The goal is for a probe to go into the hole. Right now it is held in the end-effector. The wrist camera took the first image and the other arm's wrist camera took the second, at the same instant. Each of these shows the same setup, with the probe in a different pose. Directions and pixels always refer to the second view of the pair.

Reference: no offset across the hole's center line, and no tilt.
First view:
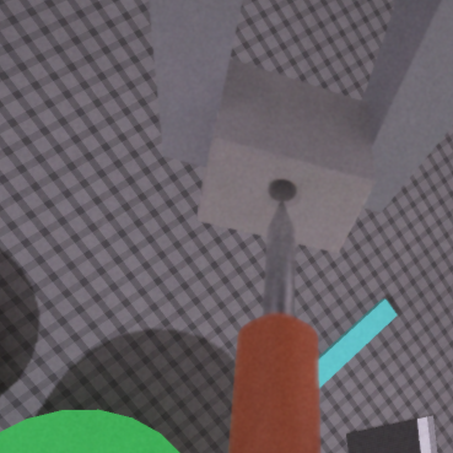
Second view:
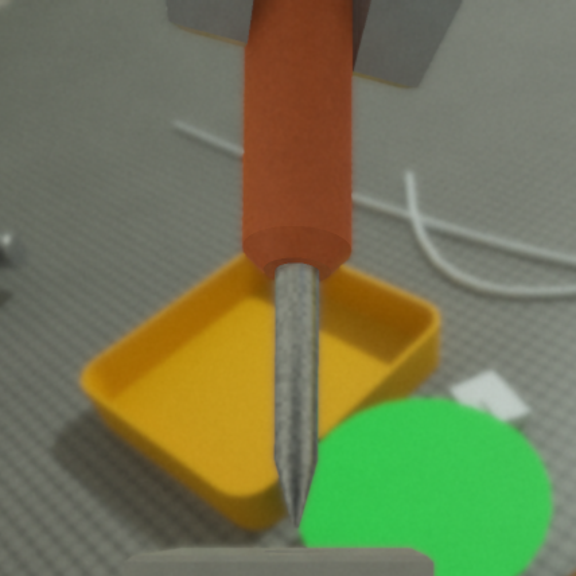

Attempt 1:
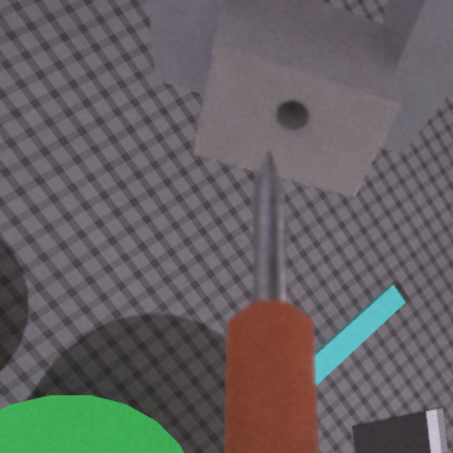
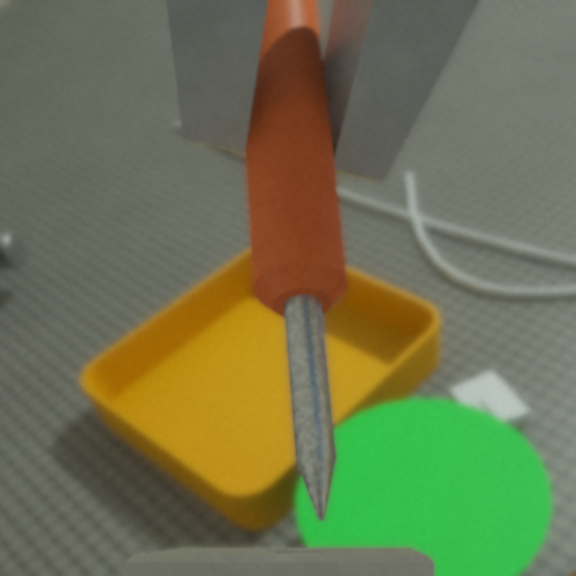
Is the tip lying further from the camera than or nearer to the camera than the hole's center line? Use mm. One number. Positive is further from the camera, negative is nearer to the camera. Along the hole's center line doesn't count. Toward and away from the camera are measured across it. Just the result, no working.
4.0
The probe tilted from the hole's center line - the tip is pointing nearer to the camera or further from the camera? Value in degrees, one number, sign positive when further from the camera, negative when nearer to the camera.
-13
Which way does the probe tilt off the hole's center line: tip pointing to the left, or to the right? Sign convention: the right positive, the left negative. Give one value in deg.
5
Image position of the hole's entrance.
(295, 551)
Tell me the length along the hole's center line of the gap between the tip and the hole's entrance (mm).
2.9 mm

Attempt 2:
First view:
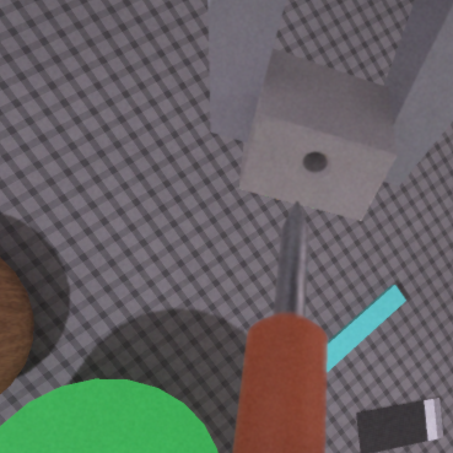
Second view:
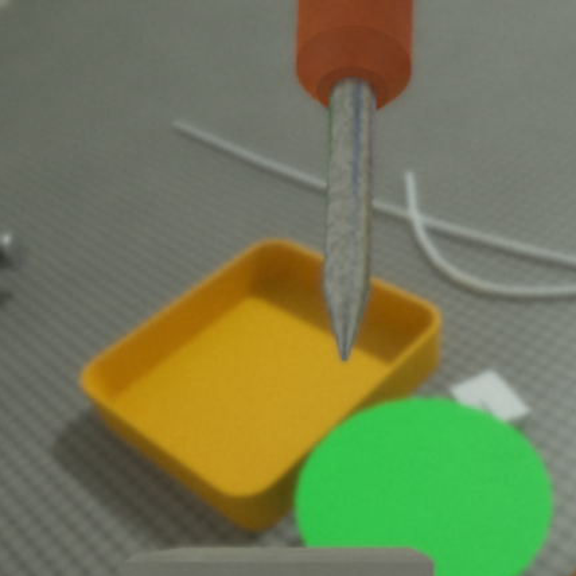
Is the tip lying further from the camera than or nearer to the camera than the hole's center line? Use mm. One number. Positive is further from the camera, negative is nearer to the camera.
-4.9
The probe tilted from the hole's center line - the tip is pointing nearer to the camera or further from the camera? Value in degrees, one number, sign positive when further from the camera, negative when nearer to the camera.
-1
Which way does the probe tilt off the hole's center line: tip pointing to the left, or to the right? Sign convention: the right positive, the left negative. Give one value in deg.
-2
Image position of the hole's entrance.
(295, 551)
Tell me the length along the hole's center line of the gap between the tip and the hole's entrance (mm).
16.9 mm
